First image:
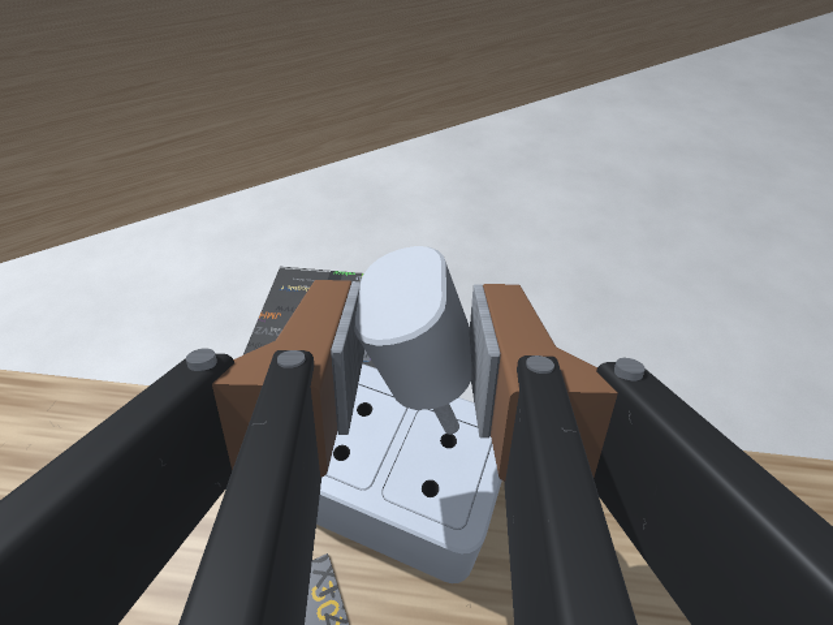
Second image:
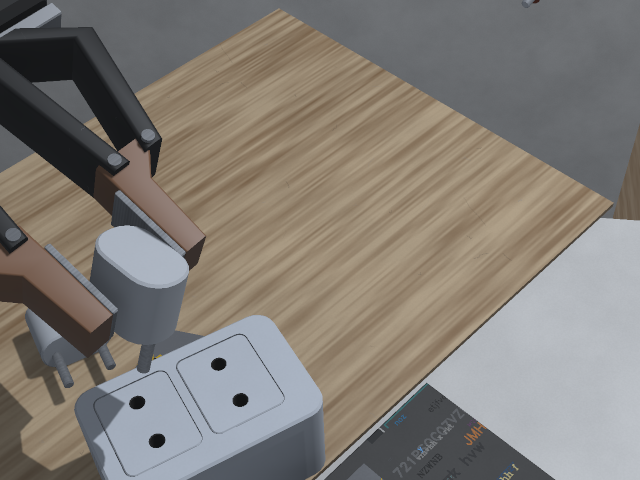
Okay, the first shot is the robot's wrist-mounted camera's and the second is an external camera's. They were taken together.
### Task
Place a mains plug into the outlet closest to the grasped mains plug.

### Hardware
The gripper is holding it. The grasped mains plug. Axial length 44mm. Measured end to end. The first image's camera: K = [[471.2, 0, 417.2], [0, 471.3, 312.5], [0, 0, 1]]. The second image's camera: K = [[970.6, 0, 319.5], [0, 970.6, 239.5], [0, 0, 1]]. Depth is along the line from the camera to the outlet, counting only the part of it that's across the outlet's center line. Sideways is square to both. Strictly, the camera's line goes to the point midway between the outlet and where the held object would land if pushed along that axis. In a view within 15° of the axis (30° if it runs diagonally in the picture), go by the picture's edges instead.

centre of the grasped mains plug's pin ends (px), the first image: (451, 398)
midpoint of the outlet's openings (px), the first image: (439, 463)
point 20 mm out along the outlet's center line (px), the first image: (442, 438)
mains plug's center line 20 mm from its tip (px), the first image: (430, 354)
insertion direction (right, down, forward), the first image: [-0.01, 0.65, 0.76]
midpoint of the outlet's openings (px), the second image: (146, 421)
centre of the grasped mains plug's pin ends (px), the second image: (123, 353)
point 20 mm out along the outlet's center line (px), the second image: (138, 391)
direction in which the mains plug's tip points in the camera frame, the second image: [-0.25, 0.78, 0.57]
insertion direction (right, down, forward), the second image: [0.03, 0.67, 0.74]
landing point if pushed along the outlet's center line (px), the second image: (145, 423)
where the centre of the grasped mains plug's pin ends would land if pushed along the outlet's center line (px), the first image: (442, 463)
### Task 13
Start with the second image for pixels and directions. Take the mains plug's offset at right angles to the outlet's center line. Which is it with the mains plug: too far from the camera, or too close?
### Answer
Too close to the camera, 0.7 mm.
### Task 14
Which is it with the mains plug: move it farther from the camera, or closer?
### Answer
Move it farther from the camera, 0.7 mm.
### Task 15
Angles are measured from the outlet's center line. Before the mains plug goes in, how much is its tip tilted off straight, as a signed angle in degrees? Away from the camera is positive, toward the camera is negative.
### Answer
-5°
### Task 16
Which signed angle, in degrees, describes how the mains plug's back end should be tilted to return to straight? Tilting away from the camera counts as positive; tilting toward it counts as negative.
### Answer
-5°
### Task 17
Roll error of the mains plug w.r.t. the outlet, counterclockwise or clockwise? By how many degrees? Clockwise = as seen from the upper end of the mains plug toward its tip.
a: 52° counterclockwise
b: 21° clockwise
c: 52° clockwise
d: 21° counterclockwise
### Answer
d
